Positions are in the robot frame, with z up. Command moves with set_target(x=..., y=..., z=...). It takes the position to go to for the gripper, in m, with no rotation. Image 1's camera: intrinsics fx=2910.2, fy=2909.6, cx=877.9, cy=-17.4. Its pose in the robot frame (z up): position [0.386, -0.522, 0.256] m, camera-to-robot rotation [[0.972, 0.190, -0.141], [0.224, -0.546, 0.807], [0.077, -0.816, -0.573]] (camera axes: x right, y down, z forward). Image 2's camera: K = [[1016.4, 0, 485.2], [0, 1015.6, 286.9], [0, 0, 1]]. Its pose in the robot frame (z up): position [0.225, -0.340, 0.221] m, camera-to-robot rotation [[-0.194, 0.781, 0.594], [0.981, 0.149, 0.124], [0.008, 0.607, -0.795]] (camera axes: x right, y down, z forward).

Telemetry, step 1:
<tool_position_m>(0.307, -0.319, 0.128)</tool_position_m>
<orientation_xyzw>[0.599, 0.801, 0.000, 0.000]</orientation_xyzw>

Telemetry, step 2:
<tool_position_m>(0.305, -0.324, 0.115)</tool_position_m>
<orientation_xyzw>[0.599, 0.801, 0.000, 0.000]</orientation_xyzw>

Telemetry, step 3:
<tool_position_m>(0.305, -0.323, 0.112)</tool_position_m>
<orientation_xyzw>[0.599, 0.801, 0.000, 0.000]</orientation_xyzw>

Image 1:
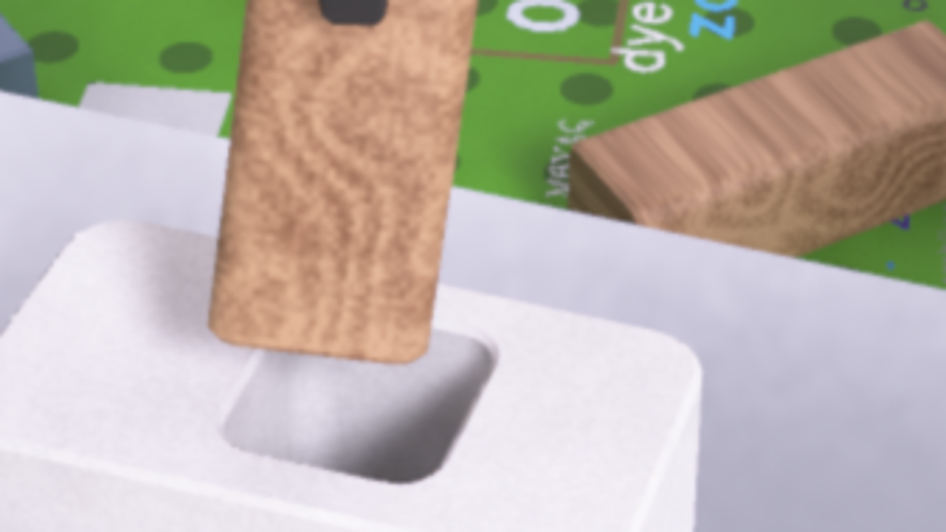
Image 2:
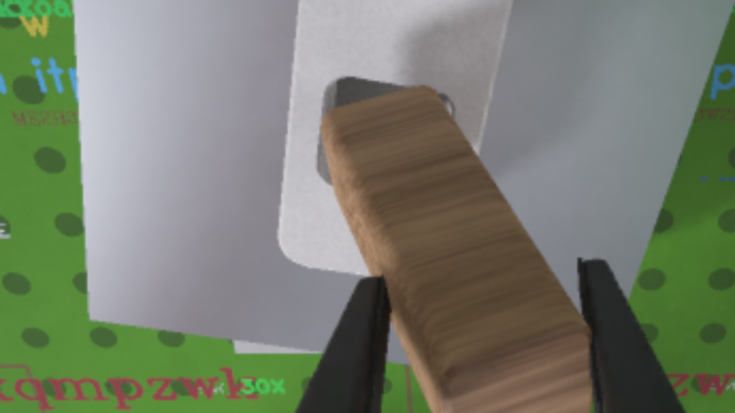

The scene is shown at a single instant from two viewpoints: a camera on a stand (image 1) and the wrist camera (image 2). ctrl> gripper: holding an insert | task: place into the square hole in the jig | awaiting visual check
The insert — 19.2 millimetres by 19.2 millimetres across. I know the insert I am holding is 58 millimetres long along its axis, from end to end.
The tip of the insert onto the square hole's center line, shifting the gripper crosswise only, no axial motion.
set_target(x=0.308, y=-0.323, z=0.112)

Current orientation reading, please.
[0.599, 0.801, 0.000, 0.000]
